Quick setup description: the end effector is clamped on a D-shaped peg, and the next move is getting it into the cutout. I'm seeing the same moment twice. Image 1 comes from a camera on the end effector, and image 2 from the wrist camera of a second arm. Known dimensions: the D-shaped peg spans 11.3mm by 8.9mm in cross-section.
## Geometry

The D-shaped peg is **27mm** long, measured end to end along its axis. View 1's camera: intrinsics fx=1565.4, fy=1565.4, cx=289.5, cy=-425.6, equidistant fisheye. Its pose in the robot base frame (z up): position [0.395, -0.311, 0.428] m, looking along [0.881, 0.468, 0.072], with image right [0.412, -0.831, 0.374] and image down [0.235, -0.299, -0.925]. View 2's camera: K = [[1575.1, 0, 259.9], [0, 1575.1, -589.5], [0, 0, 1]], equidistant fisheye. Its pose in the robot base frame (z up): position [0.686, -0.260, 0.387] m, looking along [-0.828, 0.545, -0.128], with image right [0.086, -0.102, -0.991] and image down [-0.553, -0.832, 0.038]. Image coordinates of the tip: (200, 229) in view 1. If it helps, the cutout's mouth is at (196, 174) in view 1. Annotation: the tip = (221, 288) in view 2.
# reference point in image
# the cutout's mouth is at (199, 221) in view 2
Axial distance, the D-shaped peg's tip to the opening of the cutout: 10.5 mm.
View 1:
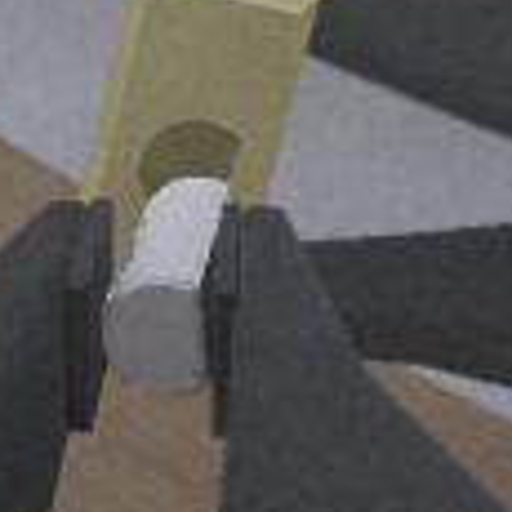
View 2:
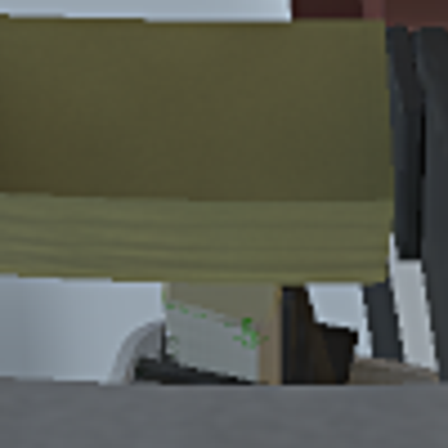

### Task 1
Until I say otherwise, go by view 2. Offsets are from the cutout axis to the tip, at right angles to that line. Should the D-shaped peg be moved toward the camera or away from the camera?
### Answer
away from the camera

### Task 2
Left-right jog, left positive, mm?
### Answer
1.6 mm

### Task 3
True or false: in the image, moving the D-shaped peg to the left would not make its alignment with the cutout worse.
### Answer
True

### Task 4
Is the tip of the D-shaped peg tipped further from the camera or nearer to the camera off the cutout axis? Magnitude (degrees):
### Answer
3.8° nearer

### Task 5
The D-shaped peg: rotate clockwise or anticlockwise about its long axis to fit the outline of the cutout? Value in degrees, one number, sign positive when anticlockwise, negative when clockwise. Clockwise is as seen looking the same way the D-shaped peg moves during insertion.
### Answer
-18.4

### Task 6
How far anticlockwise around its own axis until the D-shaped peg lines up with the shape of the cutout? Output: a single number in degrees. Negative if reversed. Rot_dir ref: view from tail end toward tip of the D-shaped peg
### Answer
-18.4
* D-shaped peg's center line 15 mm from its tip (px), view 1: (181, 287)
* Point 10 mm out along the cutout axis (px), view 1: (191, 208)
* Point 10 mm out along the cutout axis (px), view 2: (203, 274)
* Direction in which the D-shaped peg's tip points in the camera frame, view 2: [0.00, -0.84, -0.54]
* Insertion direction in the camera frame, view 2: [0.00, -0.87, -0.49]
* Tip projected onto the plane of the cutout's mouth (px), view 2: (218, 234)
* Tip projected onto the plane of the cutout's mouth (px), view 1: (205, 192)
